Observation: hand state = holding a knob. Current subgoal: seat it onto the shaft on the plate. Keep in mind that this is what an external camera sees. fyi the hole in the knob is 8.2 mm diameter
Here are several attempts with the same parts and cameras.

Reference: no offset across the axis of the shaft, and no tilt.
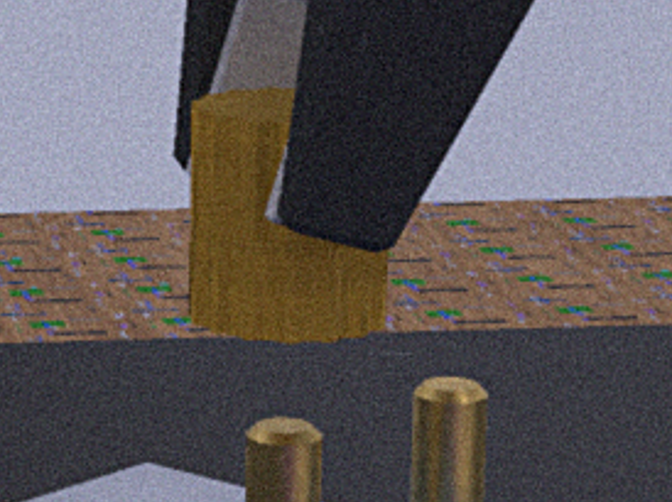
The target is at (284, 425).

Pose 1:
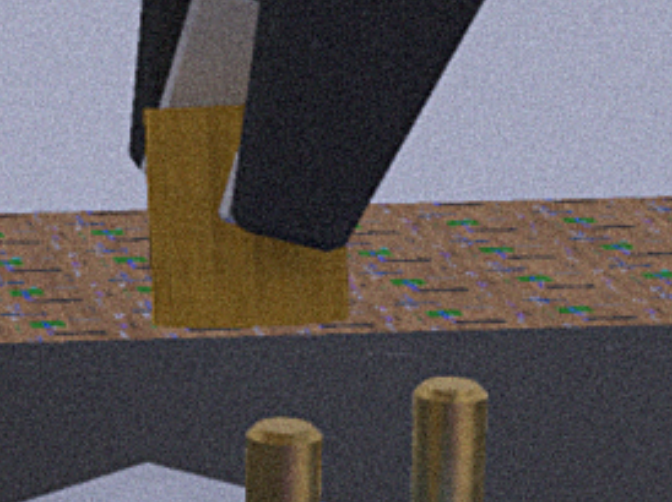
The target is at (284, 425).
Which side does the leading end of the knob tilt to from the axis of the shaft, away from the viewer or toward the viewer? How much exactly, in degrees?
11° toward
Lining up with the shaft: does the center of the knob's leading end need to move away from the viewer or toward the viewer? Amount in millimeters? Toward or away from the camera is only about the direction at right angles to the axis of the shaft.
1 mm toward
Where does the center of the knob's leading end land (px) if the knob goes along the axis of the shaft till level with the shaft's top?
(248, 422)

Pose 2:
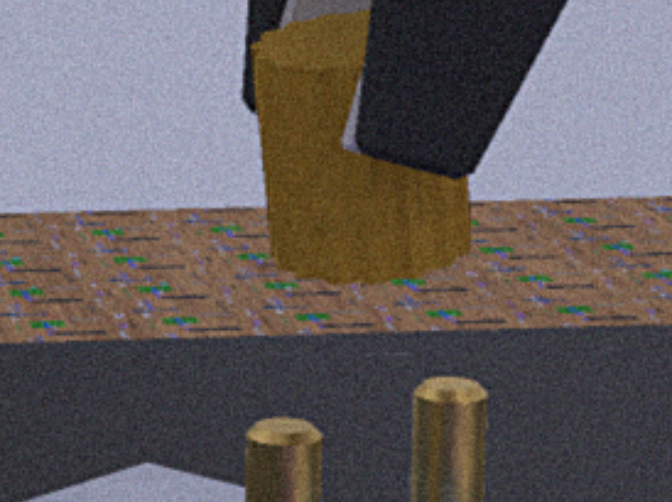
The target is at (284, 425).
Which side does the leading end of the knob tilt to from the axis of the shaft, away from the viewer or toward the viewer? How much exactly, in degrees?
7° away
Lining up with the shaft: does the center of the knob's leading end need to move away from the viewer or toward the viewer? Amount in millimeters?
3 mm away
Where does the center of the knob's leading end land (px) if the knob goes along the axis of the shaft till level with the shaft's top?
(366, 435)

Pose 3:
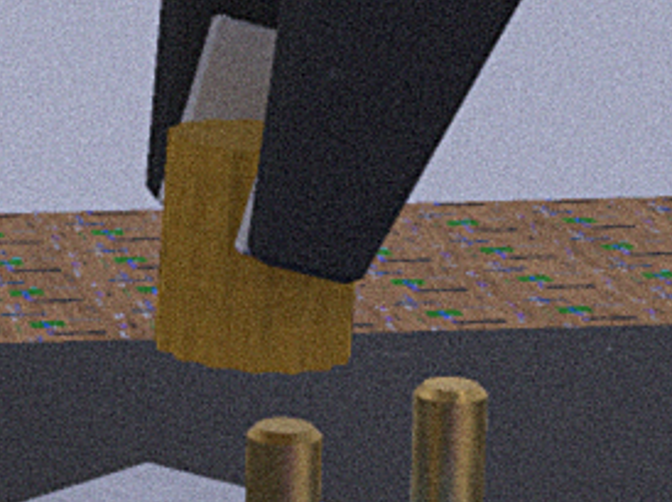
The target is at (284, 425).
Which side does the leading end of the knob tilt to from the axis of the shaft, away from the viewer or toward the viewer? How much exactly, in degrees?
1° toward
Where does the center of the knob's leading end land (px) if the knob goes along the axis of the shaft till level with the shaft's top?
(249, 424)

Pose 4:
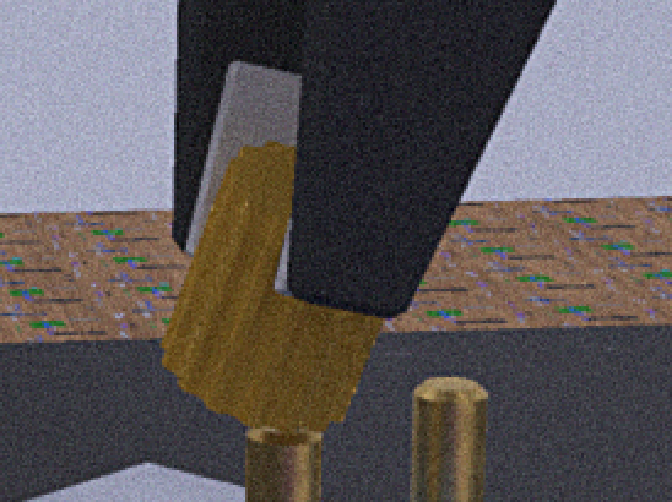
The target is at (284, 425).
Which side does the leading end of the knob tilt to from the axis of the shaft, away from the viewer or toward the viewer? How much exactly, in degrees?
15° away
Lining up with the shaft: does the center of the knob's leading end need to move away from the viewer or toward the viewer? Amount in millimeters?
1 mm away
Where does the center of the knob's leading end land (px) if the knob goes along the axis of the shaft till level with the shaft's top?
(252, 426)

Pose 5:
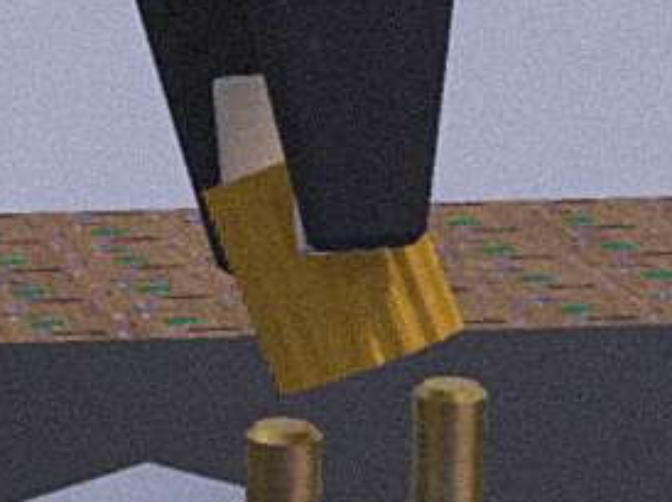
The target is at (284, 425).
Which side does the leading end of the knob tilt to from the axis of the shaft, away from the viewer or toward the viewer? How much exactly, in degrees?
10° toward
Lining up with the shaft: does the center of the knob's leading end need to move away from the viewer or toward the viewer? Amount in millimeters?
2 mm toward
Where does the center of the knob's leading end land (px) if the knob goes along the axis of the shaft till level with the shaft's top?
(369, 423)

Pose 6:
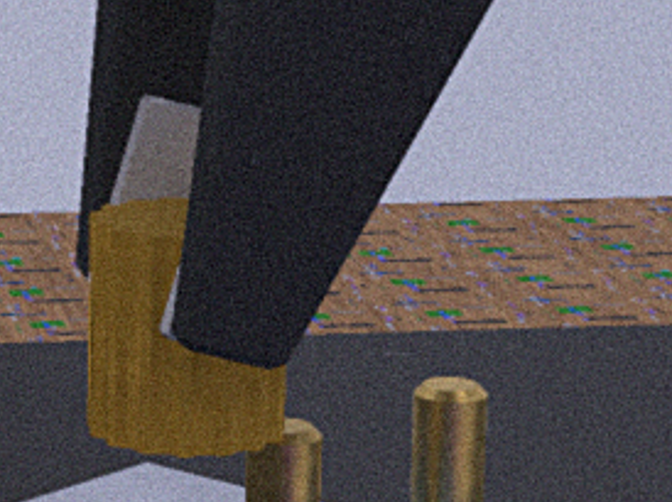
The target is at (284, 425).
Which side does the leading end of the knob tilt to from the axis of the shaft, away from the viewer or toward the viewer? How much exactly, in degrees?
0°
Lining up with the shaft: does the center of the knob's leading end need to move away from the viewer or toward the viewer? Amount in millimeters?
3 mm away
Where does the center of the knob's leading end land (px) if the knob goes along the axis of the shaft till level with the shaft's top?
(185, 431)
